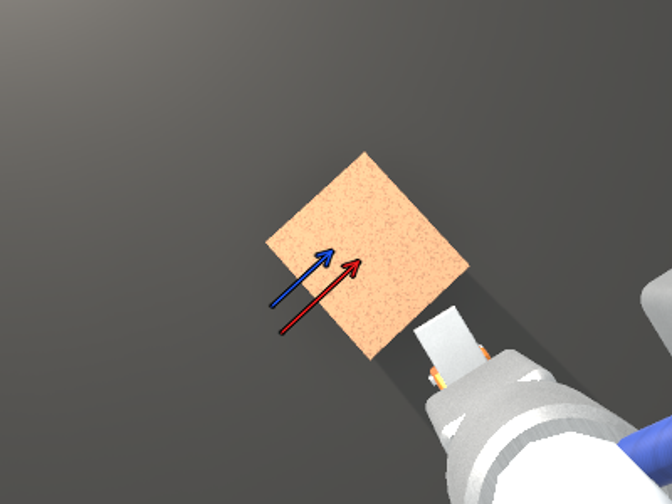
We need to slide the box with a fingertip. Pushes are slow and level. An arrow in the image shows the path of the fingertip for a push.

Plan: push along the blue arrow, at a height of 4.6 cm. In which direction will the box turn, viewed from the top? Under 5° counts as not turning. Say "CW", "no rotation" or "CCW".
CW
